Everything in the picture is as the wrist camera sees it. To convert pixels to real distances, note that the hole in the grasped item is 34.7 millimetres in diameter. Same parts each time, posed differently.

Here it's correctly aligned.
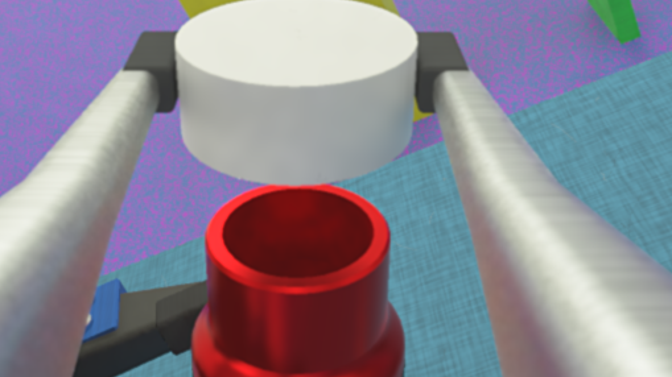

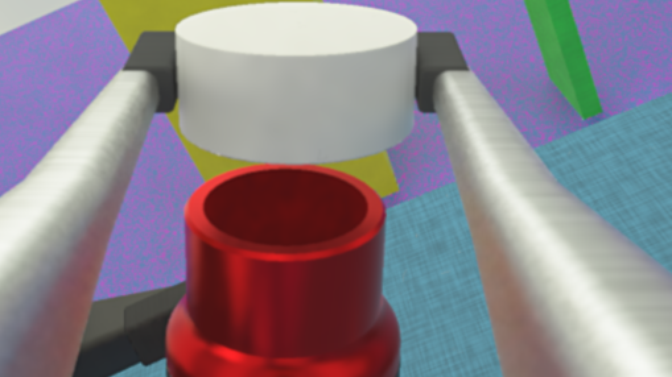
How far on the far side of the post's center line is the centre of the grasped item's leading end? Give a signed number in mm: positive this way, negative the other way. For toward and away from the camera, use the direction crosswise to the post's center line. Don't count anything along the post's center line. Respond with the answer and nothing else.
5.3
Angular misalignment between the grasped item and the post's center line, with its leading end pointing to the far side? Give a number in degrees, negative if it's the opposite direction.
-3
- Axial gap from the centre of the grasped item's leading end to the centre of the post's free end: 12.8 mm

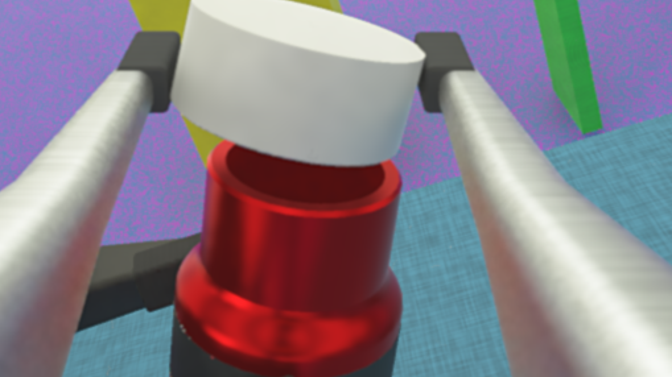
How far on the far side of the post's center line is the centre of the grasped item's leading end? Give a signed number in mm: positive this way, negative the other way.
-0.4
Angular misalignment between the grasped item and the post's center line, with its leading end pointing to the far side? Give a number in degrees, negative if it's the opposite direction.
-6
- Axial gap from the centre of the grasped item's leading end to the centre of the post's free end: 8.2 mm

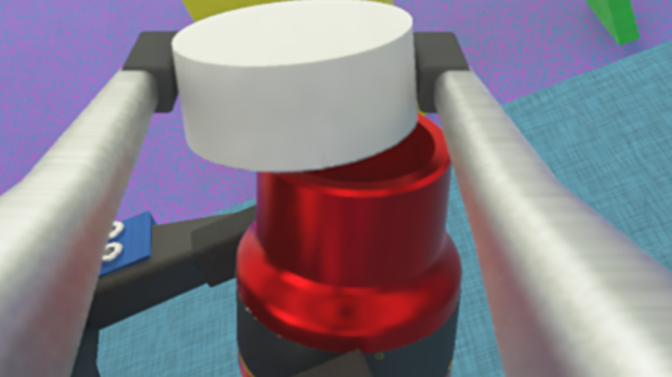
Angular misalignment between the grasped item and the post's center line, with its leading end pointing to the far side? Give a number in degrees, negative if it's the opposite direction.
-6
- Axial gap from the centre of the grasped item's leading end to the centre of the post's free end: 3.1 mm
